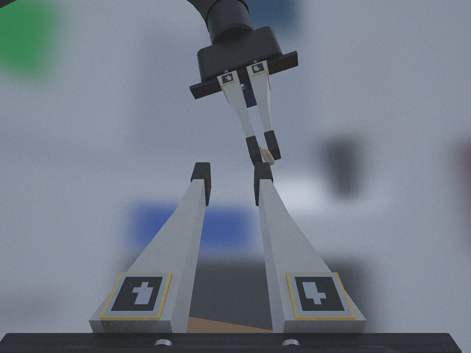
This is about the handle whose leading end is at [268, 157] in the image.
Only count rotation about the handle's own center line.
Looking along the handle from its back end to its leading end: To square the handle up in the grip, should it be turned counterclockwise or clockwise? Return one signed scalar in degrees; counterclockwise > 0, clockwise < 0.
14

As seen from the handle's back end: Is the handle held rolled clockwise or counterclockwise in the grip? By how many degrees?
Clockwise, 14 degrees
